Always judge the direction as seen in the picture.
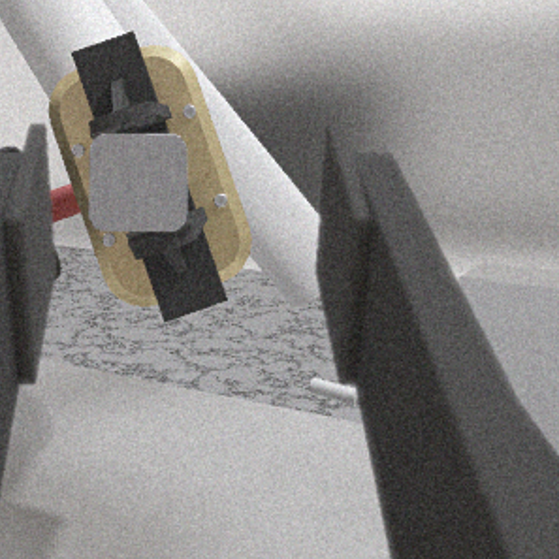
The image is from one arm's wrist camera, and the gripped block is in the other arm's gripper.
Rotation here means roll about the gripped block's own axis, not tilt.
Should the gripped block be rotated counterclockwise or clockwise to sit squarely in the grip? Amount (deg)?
19.8° counterclockwise
